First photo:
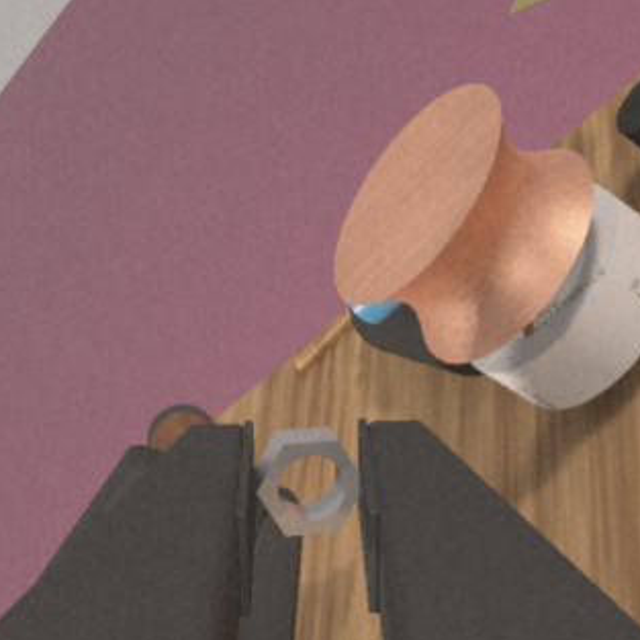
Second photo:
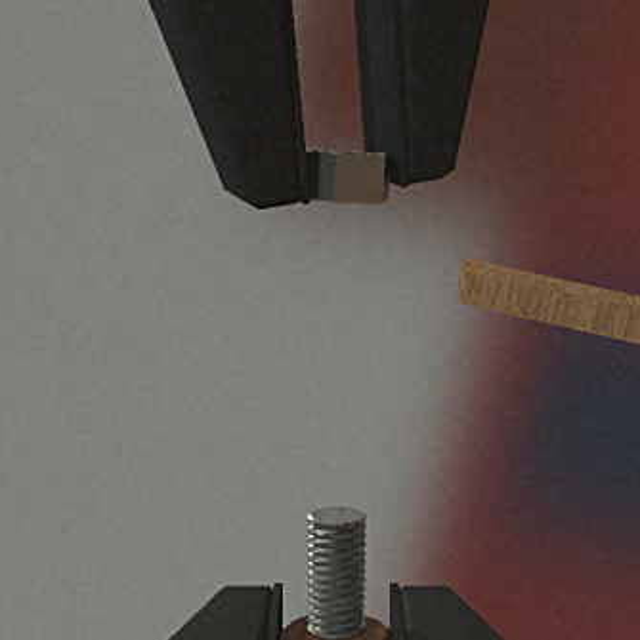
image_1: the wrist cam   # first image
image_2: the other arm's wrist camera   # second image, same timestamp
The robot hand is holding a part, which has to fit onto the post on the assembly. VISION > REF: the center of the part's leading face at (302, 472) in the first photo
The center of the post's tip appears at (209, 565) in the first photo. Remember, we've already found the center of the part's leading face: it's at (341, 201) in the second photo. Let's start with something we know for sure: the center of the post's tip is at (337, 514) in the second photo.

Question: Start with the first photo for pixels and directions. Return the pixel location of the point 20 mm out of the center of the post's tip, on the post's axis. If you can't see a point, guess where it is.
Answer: (222, 630)
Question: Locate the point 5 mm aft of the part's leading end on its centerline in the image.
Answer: (311, 488)
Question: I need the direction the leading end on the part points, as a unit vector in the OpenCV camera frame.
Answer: [-0.17, -0.25, 0.95]
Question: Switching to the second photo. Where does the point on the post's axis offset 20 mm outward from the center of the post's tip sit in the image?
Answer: (338, 312)
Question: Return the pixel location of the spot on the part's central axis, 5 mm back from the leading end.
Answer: (343, 153)
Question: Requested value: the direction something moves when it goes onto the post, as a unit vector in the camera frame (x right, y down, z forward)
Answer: [0.00, 0.95, 0.32]
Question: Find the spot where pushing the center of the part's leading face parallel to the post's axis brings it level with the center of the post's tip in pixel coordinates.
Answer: (340, 458)
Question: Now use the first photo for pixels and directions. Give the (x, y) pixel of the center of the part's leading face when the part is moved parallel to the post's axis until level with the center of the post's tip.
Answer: (269, 403)
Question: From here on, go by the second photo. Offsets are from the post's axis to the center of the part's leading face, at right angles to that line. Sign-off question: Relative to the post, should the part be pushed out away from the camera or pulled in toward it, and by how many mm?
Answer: In toward the camera, 22.4 mm
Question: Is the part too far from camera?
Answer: Yes
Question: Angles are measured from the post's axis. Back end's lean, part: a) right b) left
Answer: a
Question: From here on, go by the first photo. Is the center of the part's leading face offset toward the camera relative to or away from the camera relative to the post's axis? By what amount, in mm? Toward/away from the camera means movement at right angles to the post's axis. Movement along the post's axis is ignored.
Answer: 17.9 mm toward
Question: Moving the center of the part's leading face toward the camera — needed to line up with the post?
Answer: No
